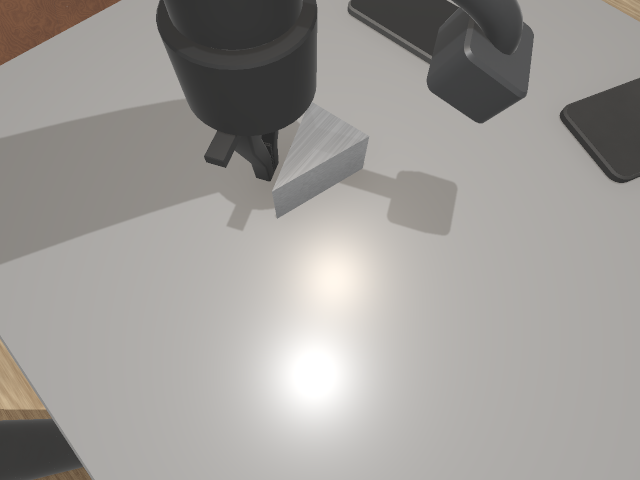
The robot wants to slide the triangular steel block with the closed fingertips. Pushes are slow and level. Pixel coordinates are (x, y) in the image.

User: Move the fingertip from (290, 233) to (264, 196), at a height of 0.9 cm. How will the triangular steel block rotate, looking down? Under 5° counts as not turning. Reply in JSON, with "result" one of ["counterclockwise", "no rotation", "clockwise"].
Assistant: {"result": "clockwise"}
